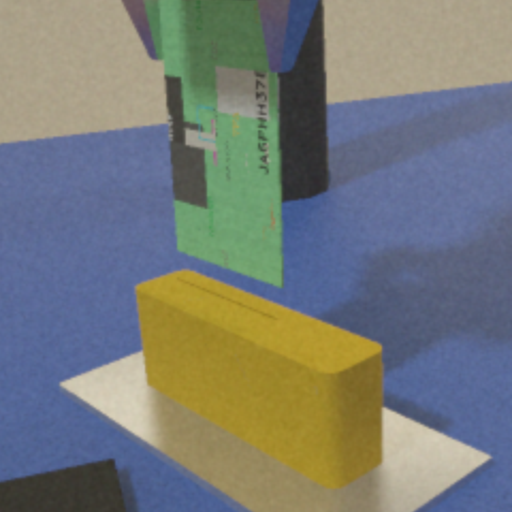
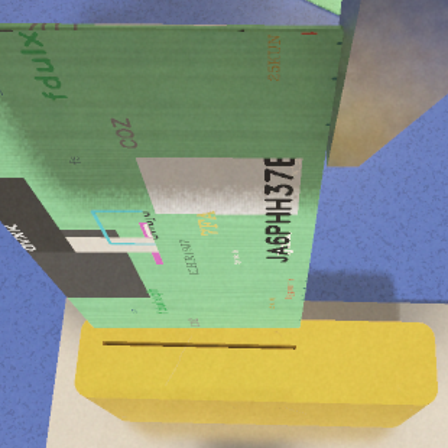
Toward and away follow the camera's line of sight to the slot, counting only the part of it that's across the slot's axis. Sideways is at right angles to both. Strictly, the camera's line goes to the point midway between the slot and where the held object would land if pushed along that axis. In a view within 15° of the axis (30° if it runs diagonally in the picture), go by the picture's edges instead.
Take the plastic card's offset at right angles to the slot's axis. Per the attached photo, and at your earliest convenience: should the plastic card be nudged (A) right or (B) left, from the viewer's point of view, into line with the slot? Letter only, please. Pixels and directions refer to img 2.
B
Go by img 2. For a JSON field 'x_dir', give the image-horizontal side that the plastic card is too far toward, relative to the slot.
right
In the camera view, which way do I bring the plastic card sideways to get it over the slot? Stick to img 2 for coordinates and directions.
To the left
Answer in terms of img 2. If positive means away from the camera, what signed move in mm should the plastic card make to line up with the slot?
-1.2 mm
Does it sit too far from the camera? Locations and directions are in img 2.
Yes.
